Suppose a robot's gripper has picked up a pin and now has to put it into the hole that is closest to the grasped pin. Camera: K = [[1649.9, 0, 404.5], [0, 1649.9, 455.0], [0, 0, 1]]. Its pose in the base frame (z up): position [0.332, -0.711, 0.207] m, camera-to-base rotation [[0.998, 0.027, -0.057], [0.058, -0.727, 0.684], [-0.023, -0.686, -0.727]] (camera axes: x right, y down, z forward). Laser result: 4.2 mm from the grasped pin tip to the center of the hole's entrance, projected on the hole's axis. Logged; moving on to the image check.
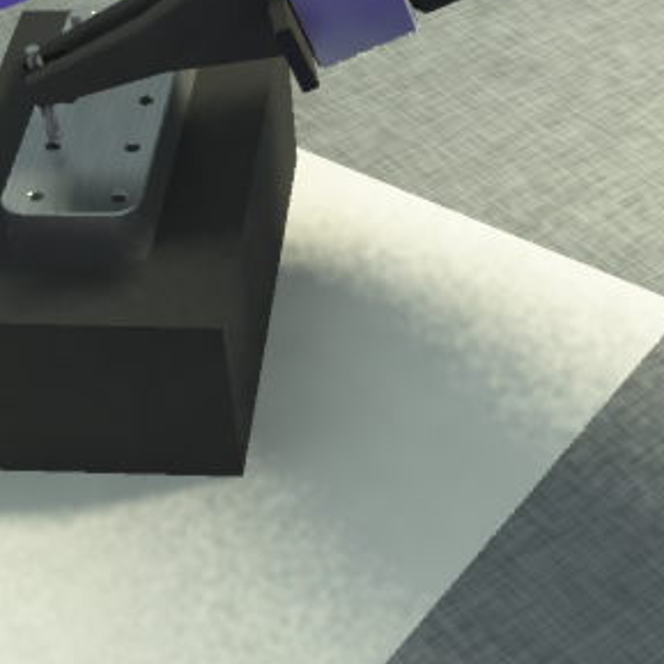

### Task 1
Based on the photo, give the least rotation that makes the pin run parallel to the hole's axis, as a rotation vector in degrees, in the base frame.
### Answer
[1, 2, 0]

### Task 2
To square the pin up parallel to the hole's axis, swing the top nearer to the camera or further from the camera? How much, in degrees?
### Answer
2 deg nearer

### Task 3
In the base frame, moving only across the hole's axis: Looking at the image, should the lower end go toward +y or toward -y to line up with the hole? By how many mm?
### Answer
1.0 mm +y

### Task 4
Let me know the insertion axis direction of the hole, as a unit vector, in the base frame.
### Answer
[0.00, 0.00, -1.00]

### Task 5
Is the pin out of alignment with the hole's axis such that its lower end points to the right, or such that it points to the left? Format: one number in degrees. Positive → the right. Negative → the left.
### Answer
+2

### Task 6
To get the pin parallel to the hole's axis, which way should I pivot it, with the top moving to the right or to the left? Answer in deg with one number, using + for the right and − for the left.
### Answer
+2

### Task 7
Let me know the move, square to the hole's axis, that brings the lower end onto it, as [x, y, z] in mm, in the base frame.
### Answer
[-1.4, 1.0, 0.0]

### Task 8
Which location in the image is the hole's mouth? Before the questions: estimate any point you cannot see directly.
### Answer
(53, 145)

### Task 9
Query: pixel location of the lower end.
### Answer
(54, 137)

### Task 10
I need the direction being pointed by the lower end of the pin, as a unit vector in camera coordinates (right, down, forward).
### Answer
[0.06, 0.70, 0.71]

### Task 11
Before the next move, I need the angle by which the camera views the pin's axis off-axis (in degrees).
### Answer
57

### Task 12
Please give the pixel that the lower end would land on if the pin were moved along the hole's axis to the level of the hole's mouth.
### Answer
(56, 147)

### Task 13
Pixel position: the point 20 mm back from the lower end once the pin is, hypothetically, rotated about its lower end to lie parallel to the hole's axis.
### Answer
(43, 88)
